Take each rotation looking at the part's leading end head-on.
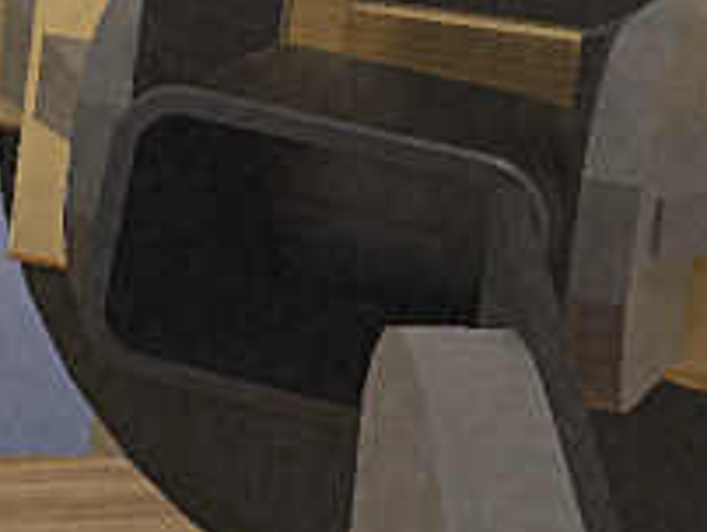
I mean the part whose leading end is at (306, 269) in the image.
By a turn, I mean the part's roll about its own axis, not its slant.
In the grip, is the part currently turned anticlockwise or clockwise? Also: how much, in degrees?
clockwise, 5°

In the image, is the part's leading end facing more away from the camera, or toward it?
toward

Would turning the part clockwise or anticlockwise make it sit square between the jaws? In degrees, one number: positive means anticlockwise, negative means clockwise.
5
